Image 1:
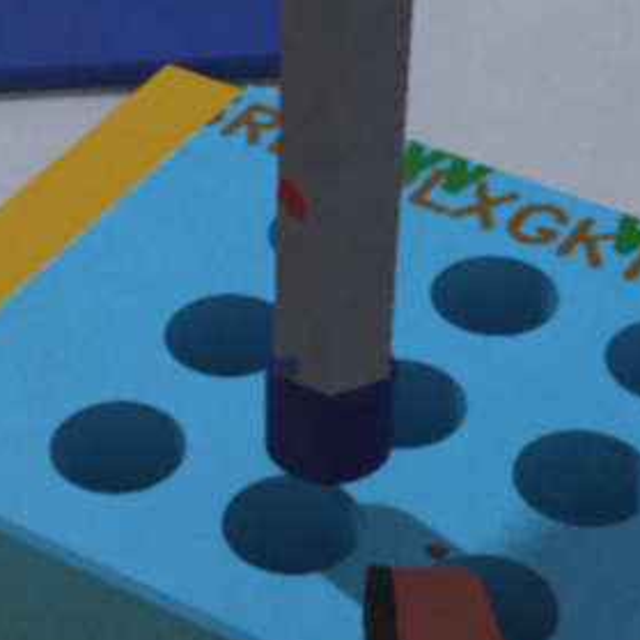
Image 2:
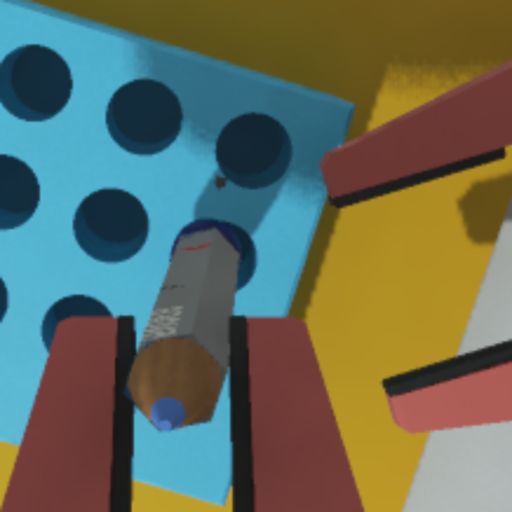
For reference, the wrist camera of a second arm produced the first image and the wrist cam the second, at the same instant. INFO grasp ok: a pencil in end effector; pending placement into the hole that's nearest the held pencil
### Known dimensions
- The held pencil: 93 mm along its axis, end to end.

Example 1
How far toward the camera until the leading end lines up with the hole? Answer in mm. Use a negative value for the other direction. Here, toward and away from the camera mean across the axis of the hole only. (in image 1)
+1.4

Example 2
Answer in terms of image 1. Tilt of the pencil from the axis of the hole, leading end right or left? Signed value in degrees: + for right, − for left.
-1

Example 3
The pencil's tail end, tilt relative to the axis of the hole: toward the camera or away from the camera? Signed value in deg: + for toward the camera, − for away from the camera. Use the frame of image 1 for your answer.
-3

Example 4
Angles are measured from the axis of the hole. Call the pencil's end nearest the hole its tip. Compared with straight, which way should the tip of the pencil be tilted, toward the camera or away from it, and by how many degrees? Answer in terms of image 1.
Away from the camera, 3°

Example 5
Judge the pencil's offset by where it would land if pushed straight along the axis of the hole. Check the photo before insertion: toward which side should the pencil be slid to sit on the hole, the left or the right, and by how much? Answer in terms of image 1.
The left, 2.6 mm

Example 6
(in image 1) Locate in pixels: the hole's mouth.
[293, 523]

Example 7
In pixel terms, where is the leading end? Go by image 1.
[327, 452]

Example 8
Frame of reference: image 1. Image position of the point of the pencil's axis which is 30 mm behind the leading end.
[342, 108]

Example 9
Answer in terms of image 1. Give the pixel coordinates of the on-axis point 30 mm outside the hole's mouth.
[297, 210]

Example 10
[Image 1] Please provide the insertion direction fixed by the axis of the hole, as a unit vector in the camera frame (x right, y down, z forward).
[0.03, 0.72, 0.69]

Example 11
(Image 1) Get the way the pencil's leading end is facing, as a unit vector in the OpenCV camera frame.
[0.01, 0.76, 0.65]

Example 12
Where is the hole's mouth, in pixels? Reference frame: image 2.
[219, 258]

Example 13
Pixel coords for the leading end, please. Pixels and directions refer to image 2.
[207, 250]

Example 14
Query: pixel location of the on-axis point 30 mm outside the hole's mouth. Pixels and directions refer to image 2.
[225, 295]

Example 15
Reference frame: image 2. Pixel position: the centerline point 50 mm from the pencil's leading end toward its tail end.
[190, 320]

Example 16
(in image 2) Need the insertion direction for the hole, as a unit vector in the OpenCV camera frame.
[0.00, -0.16, 0.99]

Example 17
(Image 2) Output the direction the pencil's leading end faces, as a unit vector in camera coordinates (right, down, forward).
[0.05, -0.16, 0.99]

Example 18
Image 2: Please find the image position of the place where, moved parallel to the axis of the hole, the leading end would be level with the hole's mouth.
[206, 244]

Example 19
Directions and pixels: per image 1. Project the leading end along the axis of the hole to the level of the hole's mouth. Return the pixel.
[326, 511]
